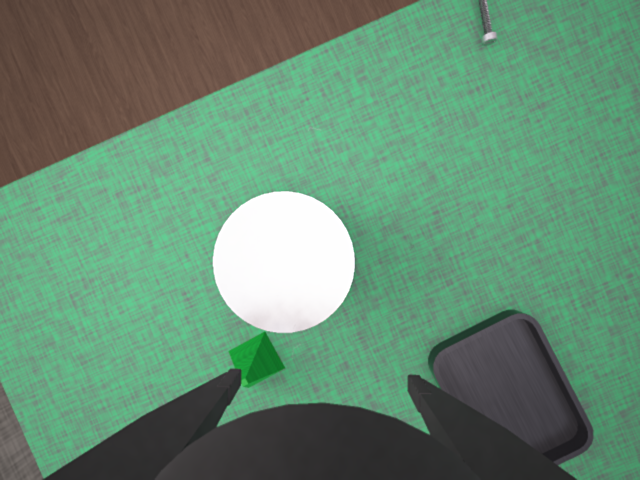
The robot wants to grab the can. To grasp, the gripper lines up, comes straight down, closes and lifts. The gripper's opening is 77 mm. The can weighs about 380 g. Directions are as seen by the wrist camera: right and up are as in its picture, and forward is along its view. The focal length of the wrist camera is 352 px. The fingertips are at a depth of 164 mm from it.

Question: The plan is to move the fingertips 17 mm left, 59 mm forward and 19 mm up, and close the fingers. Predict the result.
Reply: It slips out as the fingers close.

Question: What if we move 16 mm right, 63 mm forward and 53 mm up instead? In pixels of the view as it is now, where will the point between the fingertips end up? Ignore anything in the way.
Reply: (347, 258)

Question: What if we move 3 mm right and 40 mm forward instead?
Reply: (327, 352)

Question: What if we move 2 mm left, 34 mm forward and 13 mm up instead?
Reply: (319, 332)

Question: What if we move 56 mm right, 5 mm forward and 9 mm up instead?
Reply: (441, 356)
